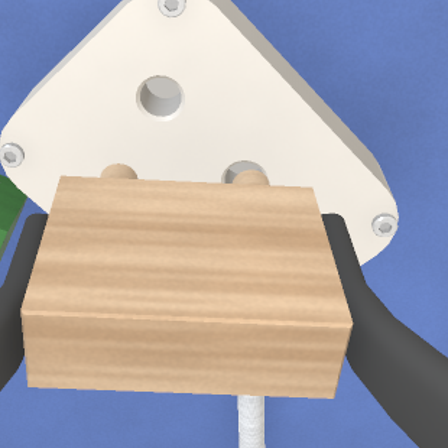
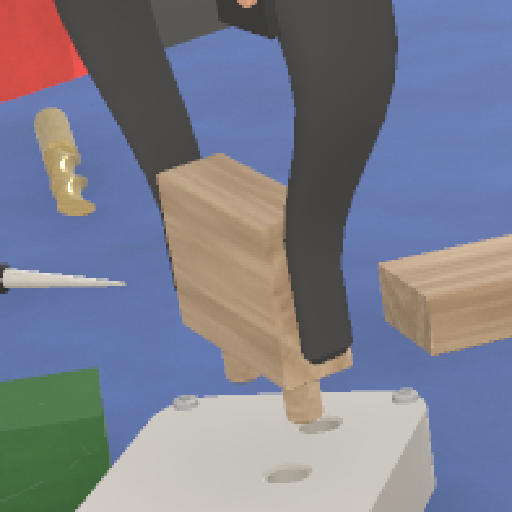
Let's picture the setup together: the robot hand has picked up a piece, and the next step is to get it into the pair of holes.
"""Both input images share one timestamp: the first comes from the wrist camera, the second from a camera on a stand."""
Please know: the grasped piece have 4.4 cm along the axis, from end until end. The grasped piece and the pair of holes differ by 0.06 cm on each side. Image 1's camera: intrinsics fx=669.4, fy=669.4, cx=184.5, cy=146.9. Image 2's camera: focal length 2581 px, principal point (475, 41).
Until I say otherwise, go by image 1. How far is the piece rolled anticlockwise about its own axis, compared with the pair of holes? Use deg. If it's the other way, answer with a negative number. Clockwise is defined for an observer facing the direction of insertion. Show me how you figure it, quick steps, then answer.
Across its leading end, its midline runs from (100, 177) to (268, 184)
Matched to the pair of holes, that would run from (124, 128) to (240, 229)
So it's rolled about 43° anticlockwise
Answer: 43
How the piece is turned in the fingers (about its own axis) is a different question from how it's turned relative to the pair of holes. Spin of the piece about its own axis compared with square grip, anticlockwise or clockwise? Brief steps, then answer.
Across its leading end, its midline runs from (100, 177) to (268, 184)
Square in the fingers, that would run from (101, 181) to (268, 181)
So it's rolled about 3° clockwise
Answer: Clockwise
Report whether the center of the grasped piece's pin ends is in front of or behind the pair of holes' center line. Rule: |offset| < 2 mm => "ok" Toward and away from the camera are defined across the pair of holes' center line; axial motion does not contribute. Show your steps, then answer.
Image 1: leading end at (184, 181), pair of holes at (203, 141)
Image 2: leading end at (274, 396), pair of holes at (303, 448)
Let g be the gap along the axis, d the offset away from image 1's camera, and s the offset to the right in image 1
s ≈ -2.8 mm
In image 1 it looks 8.0 mm out along the axis: 0.43 g + 0.9 d + 0.02 s = 8.0
In image 2 it looks 10.8 mm out along the axis: 0.93 g - 0.15 d - 0.33 s = 10.8
Solving: g = 11.2 mm, d = 3.6 mm
Answer: Behind
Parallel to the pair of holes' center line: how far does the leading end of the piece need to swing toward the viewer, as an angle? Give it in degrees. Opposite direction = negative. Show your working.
If it were straight, the piece would be seen about 29° from end-on
It's seen about 33° from end-on
Its rear end leans 33 - 29 = 4° away from the viewer, so its leading end points toward the viewer
Answer: -4
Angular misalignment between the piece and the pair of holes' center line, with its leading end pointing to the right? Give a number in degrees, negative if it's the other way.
-4
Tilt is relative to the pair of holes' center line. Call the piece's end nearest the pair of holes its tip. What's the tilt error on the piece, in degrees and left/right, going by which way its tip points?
4° left
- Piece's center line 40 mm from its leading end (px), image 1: (184, 335)
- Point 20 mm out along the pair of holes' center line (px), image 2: (291, 352)
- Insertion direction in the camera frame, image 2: [0.10, 0.97, 0.22]
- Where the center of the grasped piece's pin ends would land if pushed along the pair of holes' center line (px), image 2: (281, 449)
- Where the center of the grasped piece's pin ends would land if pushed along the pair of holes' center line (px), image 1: (188, 155)
